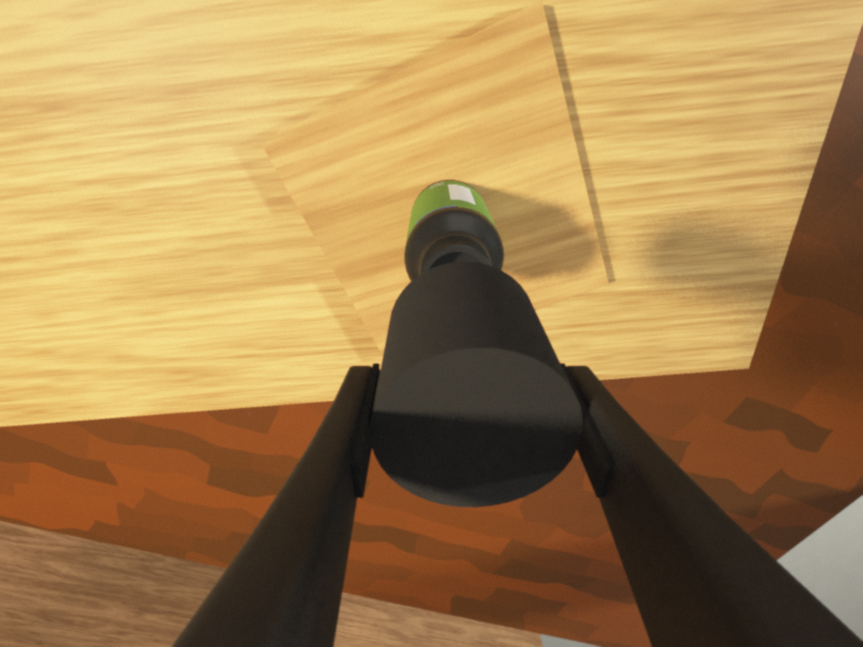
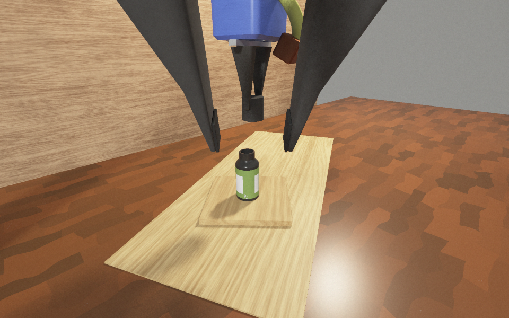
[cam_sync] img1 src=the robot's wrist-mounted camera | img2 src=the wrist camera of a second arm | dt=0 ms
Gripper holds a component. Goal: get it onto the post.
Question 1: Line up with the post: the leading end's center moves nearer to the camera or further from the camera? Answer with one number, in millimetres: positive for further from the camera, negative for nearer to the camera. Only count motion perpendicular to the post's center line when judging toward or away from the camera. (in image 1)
9.0
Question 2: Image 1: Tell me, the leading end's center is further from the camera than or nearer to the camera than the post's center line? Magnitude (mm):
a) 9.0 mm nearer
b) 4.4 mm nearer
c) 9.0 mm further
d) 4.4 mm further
a
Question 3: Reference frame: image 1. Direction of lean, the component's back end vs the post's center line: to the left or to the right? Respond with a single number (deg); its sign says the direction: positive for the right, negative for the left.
0
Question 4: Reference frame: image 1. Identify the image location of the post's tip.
(456, 280)
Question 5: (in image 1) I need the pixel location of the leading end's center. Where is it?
(461, 329)
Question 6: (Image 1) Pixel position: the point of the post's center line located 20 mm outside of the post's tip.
(461, 311)
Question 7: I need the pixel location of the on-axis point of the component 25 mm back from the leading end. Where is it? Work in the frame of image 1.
(473, 419)
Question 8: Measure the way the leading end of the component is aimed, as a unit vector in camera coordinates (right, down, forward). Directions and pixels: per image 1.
[0.00, -0.49, 0.87]
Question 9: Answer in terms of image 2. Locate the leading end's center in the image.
(253, 119)
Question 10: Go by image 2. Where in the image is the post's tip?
(246, 151)
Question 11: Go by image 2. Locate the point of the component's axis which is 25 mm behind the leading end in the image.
(252, 99)
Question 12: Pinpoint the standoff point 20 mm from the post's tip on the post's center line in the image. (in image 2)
(246, 137)
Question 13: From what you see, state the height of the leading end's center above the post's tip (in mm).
44.8 mm
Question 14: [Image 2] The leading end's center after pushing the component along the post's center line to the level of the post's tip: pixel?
(253, 151)
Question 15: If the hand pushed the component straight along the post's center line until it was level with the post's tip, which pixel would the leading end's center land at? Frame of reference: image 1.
(452, 251)
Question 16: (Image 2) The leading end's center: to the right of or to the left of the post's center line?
Right
